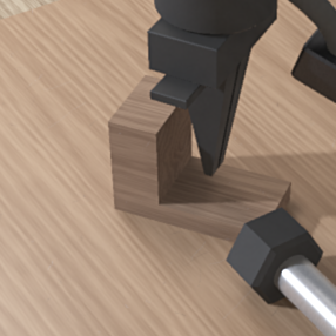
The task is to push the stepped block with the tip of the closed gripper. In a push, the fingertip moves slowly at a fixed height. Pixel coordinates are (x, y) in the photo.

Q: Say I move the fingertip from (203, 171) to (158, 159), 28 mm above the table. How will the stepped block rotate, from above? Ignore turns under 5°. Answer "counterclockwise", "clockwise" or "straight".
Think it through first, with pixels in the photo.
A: In the photo, it goes mostly left.
The center of mass is at (175, 165).
The push's line passes through the center of mass.
Pushing left, through the center of mass, slides it with almost no turn.
Answer: straight
